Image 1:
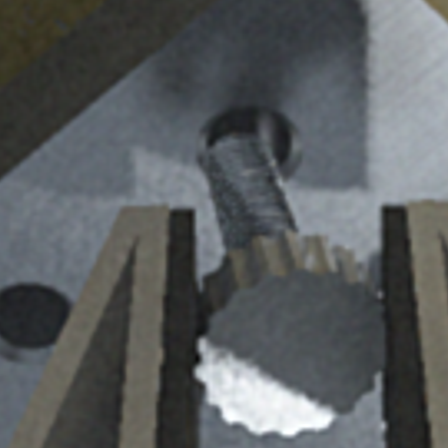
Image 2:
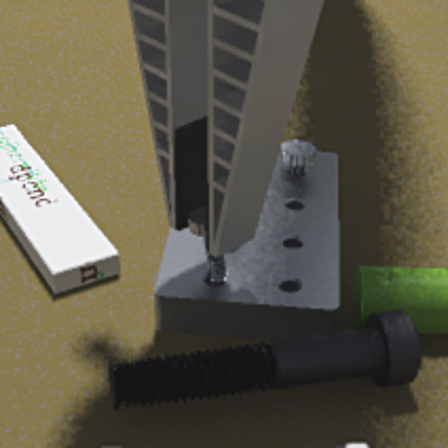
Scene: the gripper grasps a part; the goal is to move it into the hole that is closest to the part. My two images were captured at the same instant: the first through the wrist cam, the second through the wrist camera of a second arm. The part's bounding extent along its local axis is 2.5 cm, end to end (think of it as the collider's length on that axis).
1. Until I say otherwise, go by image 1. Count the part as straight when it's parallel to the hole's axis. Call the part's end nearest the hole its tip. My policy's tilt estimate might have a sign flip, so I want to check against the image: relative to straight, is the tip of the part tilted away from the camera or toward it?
The tip is tilted away from the camera.

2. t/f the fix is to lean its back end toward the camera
false

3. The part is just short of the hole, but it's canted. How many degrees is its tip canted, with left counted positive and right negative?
+10°

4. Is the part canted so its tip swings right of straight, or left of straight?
Left

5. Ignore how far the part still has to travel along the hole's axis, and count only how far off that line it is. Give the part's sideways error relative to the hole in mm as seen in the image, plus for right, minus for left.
-0.9 mm

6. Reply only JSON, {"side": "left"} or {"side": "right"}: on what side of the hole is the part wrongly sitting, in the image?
{"side": "left"}

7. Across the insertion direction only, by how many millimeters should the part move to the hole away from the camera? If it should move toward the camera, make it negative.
-0.9 mm

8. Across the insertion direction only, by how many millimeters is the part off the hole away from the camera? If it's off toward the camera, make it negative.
+0.9 mm
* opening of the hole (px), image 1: [249, 149]
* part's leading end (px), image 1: [238, 162]
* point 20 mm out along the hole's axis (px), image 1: [248, 310]
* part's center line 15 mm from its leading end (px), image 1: [270, 270]
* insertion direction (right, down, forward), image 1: [-0.01, -0.40, 0.92]
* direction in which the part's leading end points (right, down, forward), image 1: [-0.18, -0.34, 0.92]
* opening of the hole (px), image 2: [215, 278]
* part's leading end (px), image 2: [218, 277]
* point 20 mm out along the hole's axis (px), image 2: [216, 231]
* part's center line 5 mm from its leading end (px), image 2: [216, 265]
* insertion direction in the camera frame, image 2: [-0.03, 0.83, 0.56]
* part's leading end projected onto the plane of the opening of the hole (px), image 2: [218, 278]
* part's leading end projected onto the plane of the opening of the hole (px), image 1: [238, 157]

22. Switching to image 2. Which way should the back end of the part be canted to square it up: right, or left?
It should be canted right.
